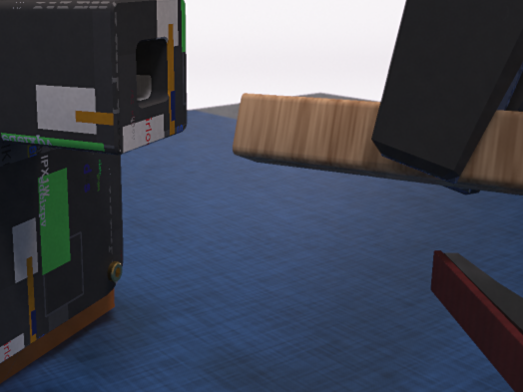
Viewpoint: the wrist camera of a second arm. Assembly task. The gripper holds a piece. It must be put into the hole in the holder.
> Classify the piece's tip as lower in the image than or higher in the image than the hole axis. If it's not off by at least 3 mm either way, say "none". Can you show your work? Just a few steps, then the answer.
Leading end at [251, 128], hole at [153, 71]
Gap along the axis ≈ 17.7 mm
Pushed straight in, it lands at [159, 120]
Its miss has a component of 48.4 px toward the bottom of the picture
Scale that way ≈ 5.62 px/mm
Offset = 48.4 / 5.62 = 8.6 mm
Answer: lower

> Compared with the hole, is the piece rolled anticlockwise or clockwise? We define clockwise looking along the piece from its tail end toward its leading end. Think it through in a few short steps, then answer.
Across its leading end, its midline runs from [246, 158] to [256, 98]
Matched to the hole, that would run from [251, 158] to [251, 97]
So it's rolled about 21° clockwise
Answer: clockwise

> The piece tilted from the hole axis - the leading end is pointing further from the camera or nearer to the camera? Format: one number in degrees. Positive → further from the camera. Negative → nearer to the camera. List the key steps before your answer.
Leading end at [251, 128]
30 mm back along its center line: [432, 145]
If it were straight, that would be at [437, 143]
The difference has a component of 3.7 px nearer to the camera
At about 1.29 px/mm, that's 3.7 / 1.29 = 2.9 mm
Its tail end leans asin(2.9 / 30) = 6° that way, so its leading end points further from the camera
Answer: 6

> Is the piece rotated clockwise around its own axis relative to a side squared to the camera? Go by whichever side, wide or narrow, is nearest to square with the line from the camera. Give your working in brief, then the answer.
Across its leading end, its midline runs from [246, 158] to [256, 98]
Square to the camera, that would run from [248, 159] to [254, 97]
So it's rolled about 8° clockwise
Answer: yes

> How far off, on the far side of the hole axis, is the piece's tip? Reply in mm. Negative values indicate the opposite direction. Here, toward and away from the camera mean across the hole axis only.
3.4

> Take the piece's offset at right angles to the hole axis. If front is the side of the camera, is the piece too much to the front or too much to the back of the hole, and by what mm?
Too much to the back, 3.4 mm.

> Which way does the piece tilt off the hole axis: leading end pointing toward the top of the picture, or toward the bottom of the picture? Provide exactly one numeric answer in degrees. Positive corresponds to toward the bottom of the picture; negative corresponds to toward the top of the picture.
-1
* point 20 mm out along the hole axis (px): [259, 76]
